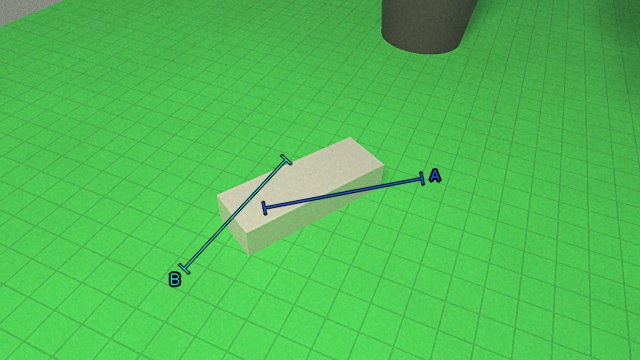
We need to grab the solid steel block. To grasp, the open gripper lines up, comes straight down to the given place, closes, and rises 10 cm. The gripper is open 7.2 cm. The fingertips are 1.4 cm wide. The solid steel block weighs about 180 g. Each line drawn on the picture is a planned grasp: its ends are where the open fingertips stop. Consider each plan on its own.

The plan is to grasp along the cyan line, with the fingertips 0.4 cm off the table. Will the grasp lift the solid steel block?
No.

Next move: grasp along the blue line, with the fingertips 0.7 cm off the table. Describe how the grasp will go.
A finger hits the solid steel block on the way in.
